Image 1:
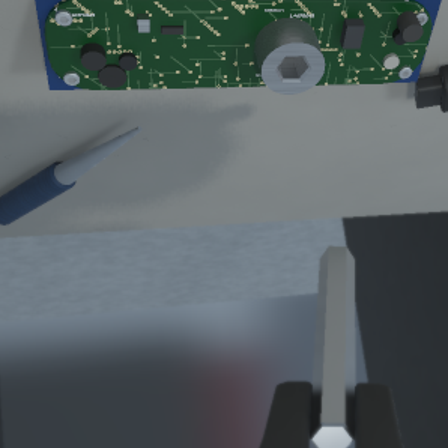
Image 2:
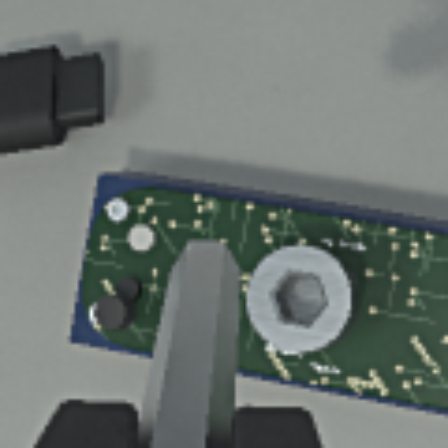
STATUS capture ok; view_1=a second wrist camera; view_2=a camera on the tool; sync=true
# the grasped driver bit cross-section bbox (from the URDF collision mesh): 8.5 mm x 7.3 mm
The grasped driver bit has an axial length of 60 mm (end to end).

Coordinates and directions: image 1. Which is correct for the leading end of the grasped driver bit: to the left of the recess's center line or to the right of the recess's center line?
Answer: left

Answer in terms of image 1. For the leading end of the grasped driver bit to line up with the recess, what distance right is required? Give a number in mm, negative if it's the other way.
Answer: 3.0

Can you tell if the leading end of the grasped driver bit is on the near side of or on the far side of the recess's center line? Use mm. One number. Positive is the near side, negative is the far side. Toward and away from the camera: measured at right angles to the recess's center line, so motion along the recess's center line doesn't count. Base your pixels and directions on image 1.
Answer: -0.6

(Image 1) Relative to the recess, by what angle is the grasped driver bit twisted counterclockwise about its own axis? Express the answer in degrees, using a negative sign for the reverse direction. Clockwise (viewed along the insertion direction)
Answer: 6

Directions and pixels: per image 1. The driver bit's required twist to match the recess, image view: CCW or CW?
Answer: CW

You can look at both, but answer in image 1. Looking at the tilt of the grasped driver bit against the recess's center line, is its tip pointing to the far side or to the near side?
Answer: far side

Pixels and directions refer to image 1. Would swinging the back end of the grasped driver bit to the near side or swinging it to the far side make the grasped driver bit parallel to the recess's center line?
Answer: far side

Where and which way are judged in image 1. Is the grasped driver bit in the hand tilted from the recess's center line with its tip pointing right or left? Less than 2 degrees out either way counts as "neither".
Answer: right

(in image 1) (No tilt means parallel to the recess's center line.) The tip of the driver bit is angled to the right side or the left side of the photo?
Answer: It is angled to the right side.
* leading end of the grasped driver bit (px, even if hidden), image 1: [337, 257]
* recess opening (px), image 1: [293, 69]
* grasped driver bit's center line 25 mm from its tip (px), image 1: [335, 320]
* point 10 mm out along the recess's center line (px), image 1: [300, 92]
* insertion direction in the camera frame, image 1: [-0.24, -0.80, 0.54]
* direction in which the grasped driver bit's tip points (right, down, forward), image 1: [-0.01, -0.57, 0.82]
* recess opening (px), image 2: [298, 298]
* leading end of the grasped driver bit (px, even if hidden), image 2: [206, 268]
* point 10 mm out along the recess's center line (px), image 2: [286, 296]
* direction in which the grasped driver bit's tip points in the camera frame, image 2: [-0.02, -0.36, 0.93]
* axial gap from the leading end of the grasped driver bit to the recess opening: 67.4 mm
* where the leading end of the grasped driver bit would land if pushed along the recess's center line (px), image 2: [314, 292]
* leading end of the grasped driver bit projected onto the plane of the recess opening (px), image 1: [283, 74]
